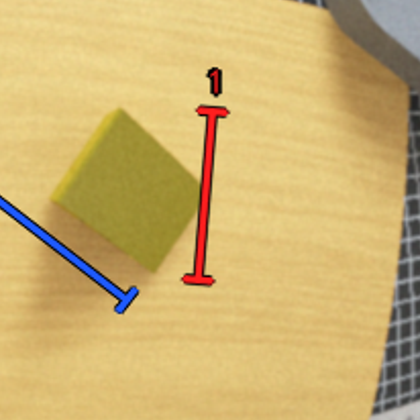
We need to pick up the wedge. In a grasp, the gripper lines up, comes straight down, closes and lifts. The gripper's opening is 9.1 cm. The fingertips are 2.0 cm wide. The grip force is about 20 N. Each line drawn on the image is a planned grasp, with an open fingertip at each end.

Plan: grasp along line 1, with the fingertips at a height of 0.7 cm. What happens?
It slips out of the fingers as they lift.
